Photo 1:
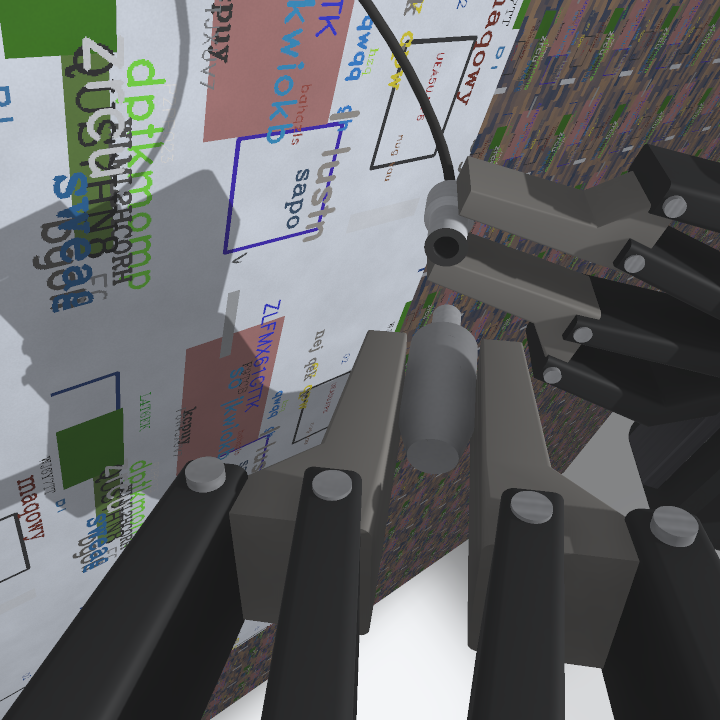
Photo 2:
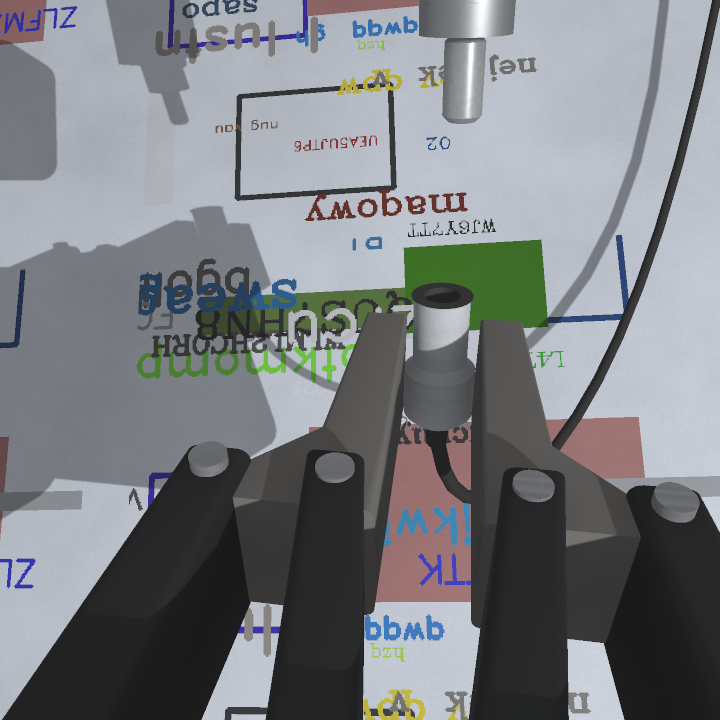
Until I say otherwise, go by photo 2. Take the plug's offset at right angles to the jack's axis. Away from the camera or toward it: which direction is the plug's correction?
Away from the camera.
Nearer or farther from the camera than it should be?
nearer
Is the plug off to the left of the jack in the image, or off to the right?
It's off to the right.
